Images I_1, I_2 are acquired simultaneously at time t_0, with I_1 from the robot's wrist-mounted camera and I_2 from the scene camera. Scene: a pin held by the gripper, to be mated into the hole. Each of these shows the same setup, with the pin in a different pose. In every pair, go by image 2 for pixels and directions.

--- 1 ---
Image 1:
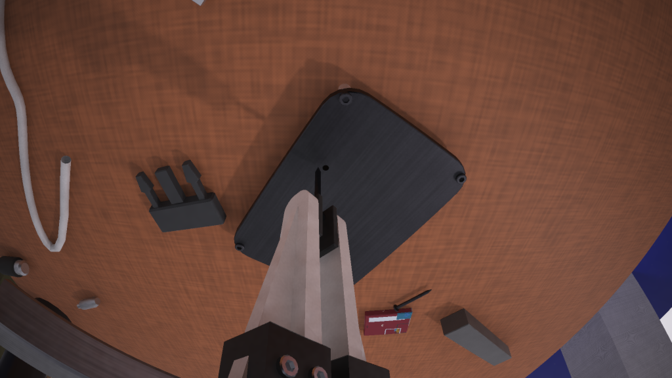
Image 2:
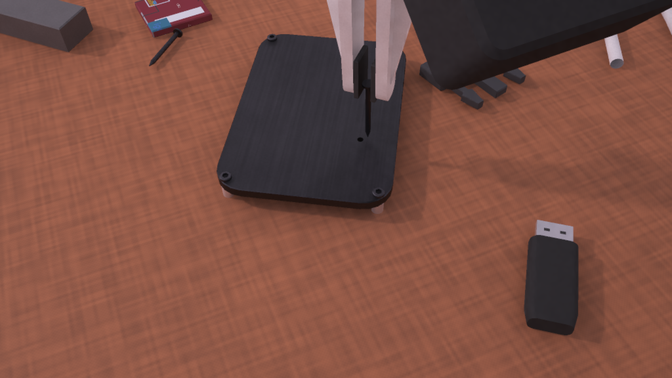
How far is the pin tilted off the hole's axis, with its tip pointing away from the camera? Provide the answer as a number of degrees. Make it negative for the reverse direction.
-1
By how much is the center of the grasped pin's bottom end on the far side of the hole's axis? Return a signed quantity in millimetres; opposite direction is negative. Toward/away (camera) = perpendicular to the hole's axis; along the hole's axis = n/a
0.6
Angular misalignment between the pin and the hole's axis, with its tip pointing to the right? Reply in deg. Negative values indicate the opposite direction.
2
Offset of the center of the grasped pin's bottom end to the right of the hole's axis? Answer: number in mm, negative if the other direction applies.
3.2
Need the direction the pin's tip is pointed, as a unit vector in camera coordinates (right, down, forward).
[0.03, 0.65, 0.76]
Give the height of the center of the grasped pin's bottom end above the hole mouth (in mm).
1.3 mm

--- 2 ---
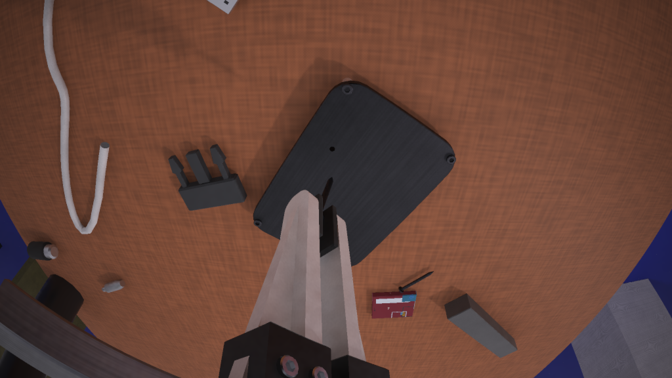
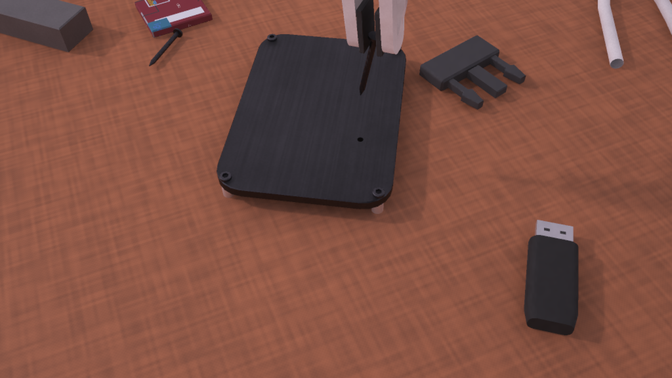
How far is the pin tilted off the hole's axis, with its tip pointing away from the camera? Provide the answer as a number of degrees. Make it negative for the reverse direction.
1
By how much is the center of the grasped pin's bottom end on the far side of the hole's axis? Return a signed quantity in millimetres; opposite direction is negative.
-1.4
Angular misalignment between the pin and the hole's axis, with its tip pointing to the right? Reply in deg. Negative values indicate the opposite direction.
-9
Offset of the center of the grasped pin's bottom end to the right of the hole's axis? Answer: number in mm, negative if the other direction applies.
-0.6
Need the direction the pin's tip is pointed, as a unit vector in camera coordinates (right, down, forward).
[-0.15, 0.61, 0.78]
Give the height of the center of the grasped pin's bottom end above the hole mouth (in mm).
27.0 mm
